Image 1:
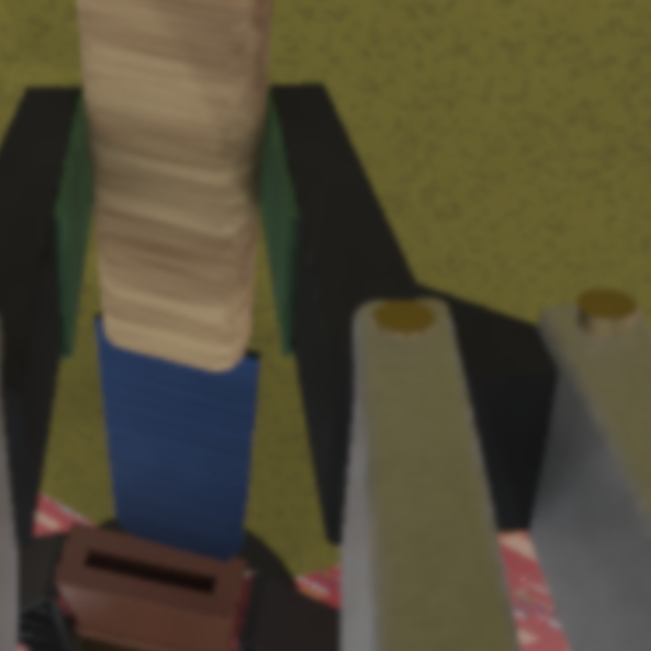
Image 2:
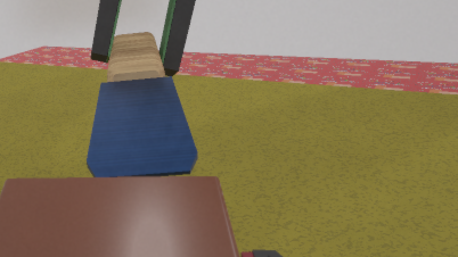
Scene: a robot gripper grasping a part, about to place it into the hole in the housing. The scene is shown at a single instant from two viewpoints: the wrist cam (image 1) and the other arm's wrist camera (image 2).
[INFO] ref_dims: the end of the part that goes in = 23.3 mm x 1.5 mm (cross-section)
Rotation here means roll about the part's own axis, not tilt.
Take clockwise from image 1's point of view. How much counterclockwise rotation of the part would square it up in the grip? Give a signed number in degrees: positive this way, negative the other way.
18
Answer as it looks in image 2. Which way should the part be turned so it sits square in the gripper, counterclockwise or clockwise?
clockwise
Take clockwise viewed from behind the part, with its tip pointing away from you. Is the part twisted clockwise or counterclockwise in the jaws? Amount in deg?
18 degrees clockwise
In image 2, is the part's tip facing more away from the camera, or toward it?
toward
